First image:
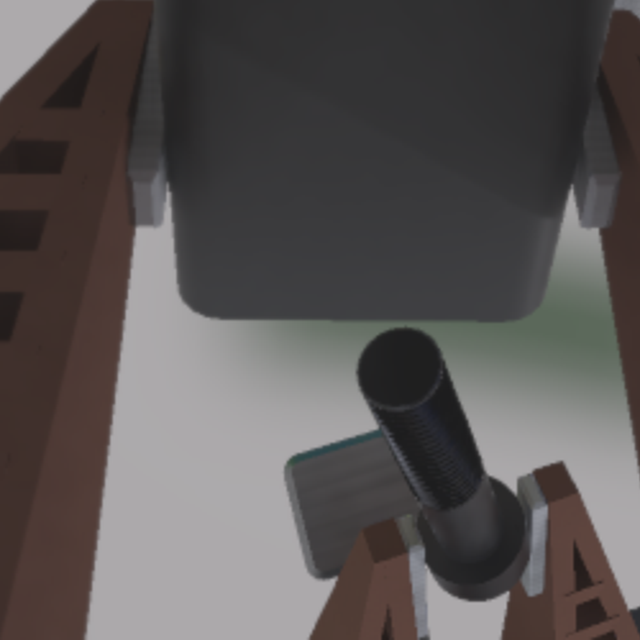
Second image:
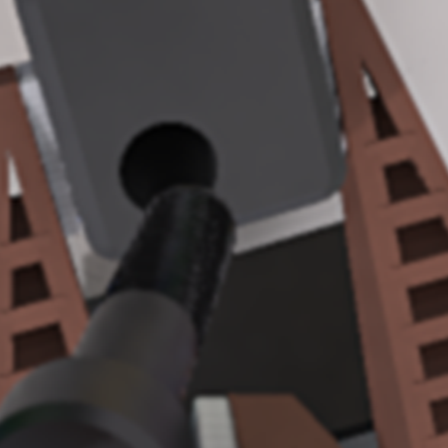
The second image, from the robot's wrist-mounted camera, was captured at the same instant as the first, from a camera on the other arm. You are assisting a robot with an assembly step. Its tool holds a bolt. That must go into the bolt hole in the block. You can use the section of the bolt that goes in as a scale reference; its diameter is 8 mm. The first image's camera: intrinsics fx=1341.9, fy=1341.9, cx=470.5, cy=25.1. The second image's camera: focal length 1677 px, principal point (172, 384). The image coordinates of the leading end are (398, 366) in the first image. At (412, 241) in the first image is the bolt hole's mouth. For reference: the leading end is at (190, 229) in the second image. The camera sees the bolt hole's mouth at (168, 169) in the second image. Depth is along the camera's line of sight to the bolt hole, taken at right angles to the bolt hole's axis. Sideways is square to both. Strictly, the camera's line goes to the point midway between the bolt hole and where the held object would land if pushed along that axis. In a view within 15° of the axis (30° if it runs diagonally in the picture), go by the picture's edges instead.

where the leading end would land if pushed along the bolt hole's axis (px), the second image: (158, 148)
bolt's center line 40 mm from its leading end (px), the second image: (104, 430)
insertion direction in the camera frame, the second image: [-0.13, -0.44, 0.89]
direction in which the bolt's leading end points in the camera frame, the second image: [0.14, -0.39, 0.91]
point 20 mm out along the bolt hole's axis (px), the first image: (395, 384)

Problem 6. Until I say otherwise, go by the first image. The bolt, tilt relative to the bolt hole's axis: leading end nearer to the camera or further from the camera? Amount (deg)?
nearer, 9°

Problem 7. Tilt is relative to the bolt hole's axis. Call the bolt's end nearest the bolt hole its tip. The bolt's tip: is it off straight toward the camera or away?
Toward, by 9°.
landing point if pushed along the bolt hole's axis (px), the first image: (416, 217)

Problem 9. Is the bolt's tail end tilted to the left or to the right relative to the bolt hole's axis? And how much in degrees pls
right, 13°

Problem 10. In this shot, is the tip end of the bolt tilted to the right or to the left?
It's tilted to the left.

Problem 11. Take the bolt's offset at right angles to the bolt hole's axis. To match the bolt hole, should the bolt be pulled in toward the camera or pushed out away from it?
Pulled in

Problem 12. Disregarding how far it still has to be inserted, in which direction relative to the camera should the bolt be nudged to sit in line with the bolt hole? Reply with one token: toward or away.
toward
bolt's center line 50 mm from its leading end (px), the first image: (478, 546)

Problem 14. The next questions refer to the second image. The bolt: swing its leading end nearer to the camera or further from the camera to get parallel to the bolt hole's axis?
nearer

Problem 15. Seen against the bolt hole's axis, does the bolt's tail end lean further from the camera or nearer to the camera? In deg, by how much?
nearer, 9°
